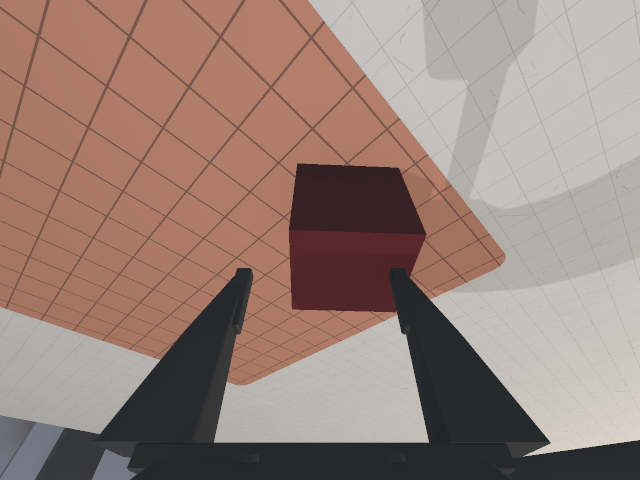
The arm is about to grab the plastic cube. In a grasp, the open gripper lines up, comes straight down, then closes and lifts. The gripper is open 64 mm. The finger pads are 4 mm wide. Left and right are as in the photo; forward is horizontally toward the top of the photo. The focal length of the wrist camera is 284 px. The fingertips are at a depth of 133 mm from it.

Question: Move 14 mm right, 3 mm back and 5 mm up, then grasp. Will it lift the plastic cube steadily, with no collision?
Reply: No

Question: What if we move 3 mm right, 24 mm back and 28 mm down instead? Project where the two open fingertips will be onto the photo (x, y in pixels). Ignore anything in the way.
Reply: [272, 262] and [379, 262]

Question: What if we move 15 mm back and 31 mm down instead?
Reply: [266, 248] and [375, 248]

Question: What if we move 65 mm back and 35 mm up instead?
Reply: [260, 402] and [381, 402]

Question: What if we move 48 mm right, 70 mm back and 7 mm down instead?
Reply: [345, 336] and [443, 336]

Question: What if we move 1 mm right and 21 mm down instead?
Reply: [262, 241] and [384, 241]

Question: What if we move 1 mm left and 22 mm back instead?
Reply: [258, 299] and [381, 299]

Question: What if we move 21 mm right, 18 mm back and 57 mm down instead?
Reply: [303, 224] and [400, 224]
